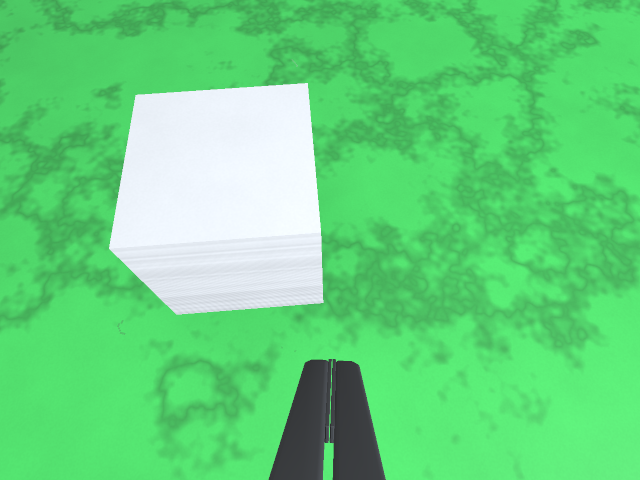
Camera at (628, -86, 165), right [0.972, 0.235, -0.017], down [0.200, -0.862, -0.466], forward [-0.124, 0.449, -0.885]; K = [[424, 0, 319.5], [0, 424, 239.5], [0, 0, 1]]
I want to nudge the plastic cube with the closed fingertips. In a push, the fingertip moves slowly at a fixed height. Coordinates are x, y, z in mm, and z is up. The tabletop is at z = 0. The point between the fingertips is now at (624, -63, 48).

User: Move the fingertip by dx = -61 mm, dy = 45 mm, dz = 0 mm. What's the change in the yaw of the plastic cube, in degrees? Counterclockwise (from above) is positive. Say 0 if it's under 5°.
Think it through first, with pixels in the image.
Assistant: The push goes from (331, 366) to (184, 189).
In the image, it goes mostly up.
The center of mass is at (237, 207). Projected to the push's height, it's at (226, 178).
The push's line passes left of the center of mass.
Pushing up, left of the center of mass, turns it clockwise.
Answer: -25
